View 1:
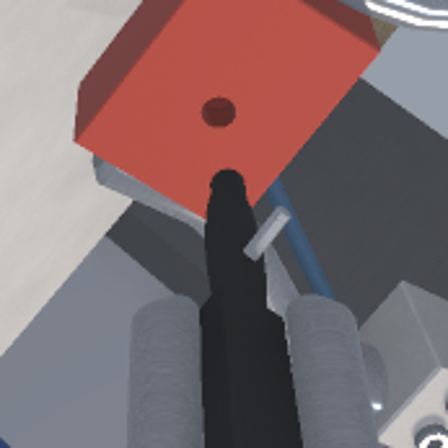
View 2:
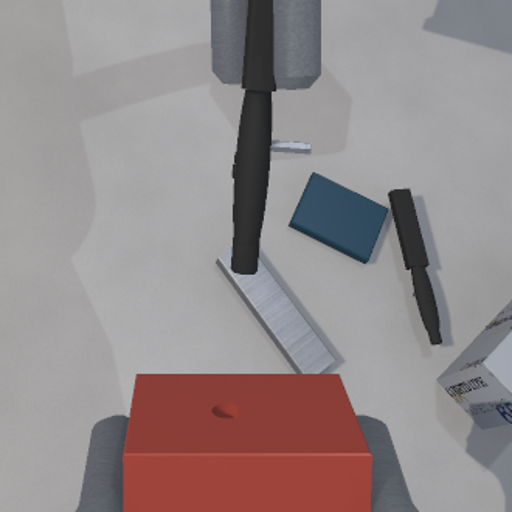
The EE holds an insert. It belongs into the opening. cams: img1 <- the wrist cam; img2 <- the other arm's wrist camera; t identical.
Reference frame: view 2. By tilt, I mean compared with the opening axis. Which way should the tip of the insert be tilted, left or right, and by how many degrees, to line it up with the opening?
Right, 4 degrees
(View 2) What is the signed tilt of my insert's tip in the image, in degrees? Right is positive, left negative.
-4°
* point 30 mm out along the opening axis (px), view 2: [228, 221]
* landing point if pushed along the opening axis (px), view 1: [218, 92]
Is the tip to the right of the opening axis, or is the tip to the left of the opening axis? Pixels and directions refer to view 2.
right
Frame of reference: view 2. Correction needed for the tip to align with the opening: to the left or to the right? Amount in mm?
2.5 mm left
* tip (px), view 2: [243, 271]
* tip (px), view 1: [227, 183]
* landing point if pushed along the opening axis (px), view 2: [242, 405]
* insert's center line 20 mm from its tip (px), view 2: [254, 142]
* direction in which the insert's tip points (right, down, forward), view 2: [-0.07, 0.99, 0.07]
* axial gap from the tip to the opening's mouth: 21.6 mm
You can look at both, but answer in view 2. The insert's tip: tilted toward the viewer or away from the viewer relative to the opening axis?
toward
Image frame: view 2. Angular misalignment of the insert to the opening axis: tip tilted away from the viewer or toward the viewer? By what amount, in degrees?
4 degrees toward
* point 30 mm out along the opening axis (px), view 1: [231, 248]
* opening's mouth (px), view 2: [227, 411]
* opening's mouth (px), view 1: [218, 112]
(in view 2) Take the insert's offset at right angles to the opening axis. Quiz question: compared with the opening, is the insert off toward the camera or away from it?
Away from it
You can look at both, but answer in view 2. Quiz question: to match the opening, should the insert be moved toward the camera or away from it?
Toward it
